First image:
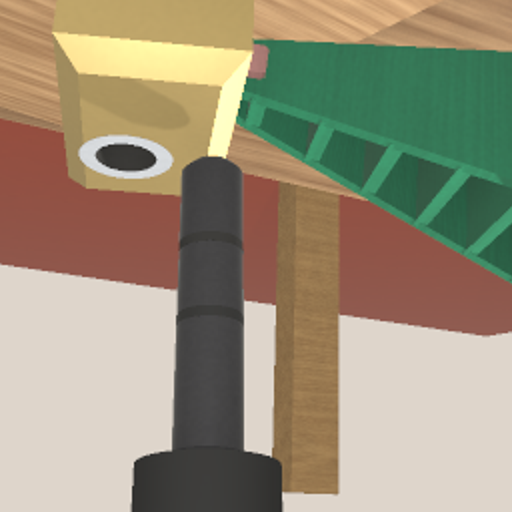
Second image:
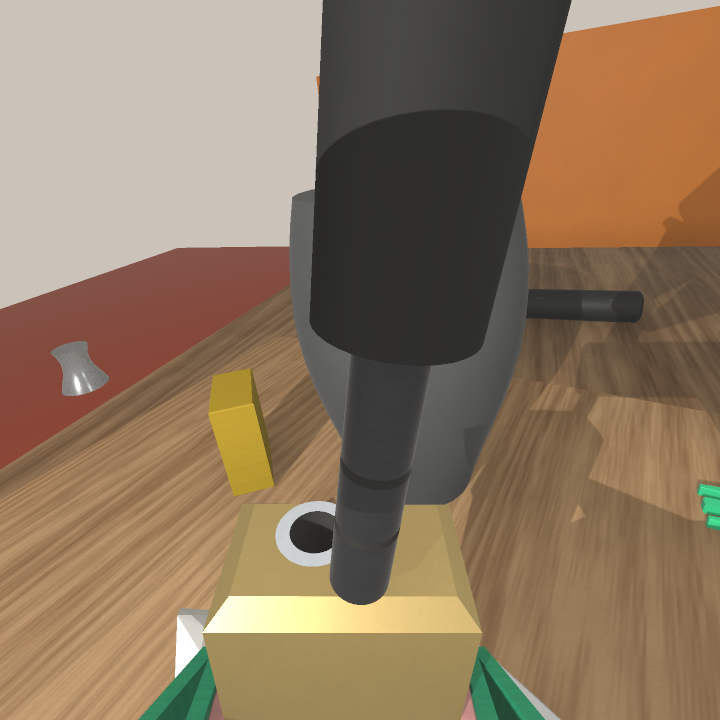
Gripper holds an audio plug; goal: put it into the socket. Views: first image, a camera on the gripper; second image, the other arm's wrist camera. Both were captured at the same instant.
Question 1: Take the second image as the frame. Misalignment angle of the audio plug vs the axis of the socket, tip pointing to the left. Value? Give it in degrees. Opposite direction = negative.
4
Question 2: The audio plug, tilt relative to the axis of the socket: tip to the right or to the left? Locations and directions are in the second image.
Left
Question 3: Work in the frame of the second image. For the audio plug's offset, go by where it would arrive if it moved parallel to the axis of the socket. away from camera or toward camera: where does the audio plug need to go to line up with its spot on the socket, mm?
away from camera, 9.4 mm
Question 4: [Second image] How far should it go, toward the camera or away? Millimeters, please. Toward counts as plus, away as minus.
-9.4 mm
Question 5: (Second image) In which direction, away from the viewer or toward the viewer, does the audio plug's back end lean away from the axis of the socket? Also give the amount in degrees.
1° toward
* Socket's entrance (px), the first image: (126, 157)
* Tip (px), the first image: (212, 166)
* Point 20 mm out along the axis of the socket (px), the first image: (109, 336)
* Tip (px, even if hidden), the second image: (358, 581)
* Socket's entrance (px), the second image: (315, 531)
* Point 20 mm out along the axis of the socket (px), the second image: (310, 399)
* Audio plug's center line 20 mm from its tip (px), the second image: (380, 431)
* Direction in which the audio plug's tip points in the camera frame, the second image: [-0.09, 0.88, 0.47]
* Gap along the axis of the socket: 2.9 mm
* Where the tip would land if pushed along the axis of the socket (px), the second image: (358, 599)
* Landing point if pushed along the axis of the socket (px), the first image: (213, 141)
